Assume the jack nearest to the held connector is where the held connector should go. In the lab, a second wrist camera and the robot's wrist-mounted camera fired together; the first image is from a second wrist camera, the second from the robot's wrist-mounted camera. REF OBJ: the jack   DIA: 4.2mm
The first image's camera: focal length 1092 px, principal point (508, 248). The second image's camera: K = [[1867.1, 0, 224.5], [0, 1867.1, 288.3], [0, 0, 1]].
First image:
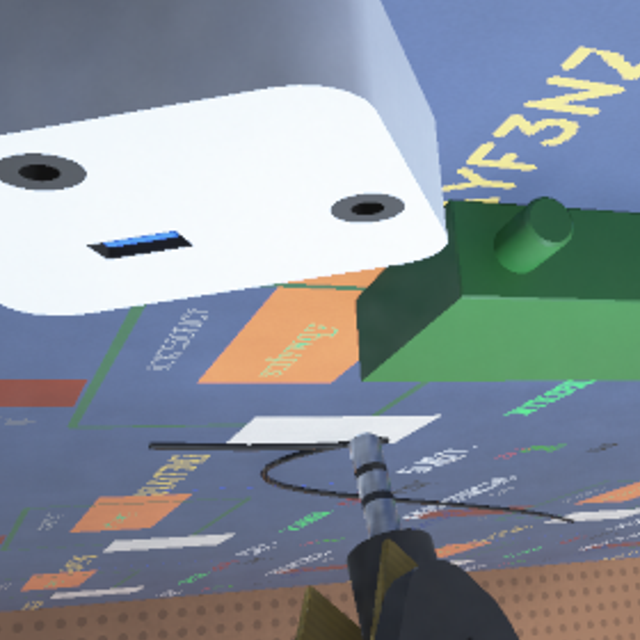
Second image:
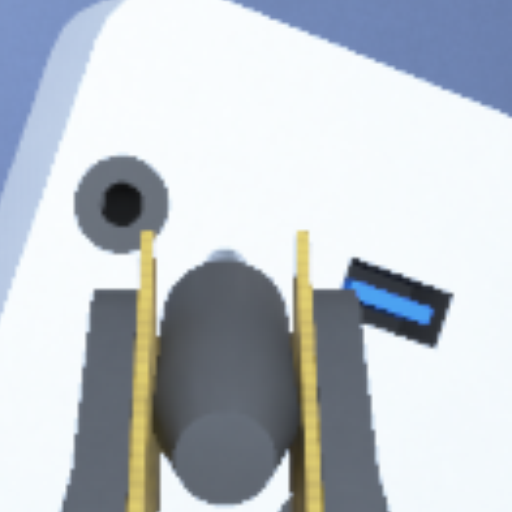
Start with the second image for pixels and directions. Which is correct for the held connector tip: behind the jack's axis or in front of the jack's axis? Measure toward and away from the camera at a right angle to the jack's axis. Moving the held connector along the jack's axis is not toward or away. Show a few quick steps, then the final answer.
The second image: tip at (224, 267), jack at (121, 204)
The first image: tip at (363, 438), jack at (367, 208)
Let g be the gap along the axis, d the offset away from the second image's camera, and s the offset downward in the second image
s ≈ 3.9 mm
In the second image it looks 8.7 mm out along the axis: 0.27 g + 0.96 d - 0.04 s = 8.7
In the first image it looks 25.7 mm out along the axis: 0.92 g + 0.15 d - 0.36 s = 25.7
Solving: g = 29.3 mm, d = 1.0 mm
Answer: Behind
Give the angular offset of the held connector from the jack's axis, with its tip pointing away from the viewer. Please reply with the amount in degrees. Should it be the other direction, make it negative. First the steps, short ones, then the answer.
Tip at (224, 267)
30 mm back along its center line: (224, 396)
If it were straight, that would be at (374, 297)
The difference has a component of 118.8 px toward the viewer
At about 14.58 px/mm, that's 118.8 / 14.58 = 8.1 mm
Its tail end leans asin(8.1 / 30) = 16° that way, so its tip points away from the viewer
Answer: 16
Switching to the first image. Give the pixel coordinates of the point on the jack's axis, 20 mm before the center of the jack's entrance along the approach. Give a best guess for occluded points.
(379, 364)
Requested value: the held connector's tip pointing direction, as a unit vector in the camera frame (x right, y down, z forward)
[-0.28, -0.73, 0.62]
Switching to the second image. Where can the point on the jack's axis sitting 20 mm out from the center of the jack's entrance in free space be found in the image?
(185, 212)
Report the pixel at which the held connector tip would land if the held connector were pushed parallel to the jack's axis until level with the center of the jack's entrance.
(126, 247)
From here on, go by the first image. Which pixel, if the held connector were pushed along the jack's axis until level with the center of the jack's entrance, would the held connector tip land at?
(346, 199)
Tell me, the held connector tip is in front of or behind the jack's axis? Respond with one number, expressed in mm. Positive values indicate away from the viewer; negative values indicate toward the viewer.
-3.1
